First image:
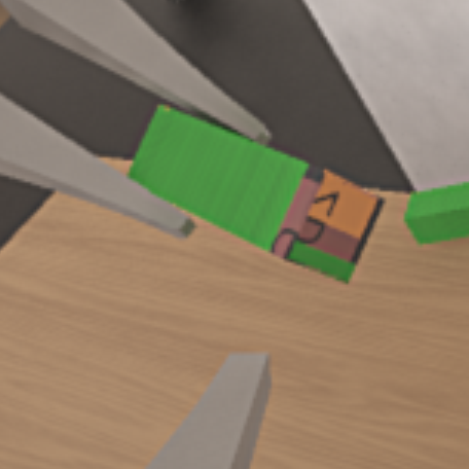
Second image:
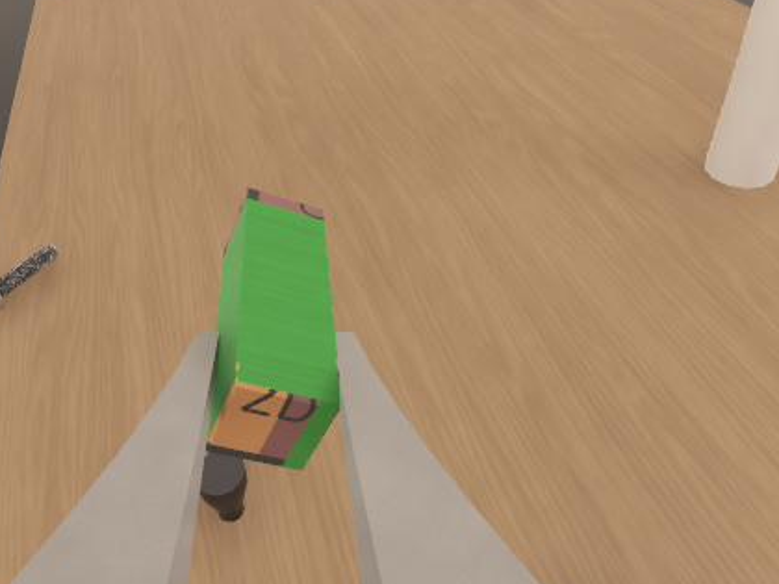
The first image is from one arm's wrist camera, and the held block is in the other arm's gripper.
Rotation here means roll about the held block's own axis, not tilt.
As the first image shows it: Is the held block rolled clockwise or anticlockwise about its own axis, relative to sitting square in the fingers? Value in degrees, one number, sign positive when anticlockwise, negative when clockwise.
19.2
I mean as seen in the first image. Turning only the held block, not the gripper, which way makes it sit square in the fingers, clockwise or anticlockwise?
clockwise
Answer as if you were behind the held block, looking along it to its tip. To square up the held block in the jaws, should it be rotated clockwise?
no
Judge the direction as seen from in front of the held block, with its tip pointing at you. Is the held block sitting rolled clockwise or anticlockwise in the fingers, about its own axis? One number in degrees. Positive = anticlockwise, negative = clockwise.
19.2
